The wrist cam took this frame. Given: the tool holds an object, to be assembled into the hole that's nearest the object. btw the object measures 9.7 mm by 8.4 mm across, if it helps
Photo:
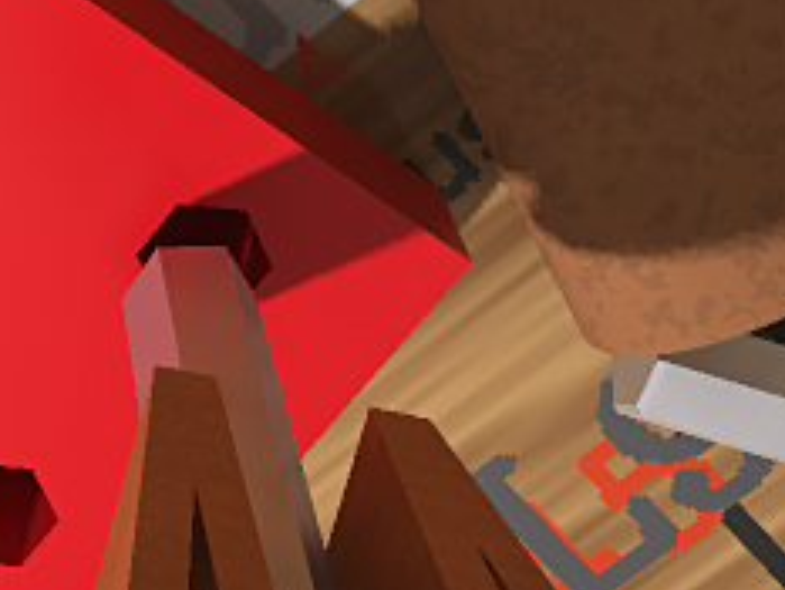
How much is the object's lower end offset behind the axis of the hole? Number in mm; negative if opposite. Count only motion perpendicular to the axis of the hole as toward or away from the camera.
1
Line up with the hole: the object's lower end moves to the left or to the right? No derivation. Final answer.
right
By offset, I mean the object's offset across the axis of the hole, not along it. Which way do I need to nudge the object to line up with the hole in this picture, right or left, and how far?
Right, 2 mm
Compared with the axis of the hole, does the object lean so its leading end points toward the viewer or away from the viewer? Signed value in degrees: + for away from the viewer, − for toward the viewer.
-2
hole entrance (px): (204, 261)
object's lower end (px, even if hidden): (188, 295)
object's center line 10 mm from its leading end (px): (204, 368)
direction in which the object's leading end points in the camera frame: [-0.02, -0.33, 0.95]
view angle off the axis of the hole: 28 deg
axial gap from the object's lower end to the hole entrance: 3 mm
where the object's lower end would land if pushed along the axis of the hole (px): (185, 272)
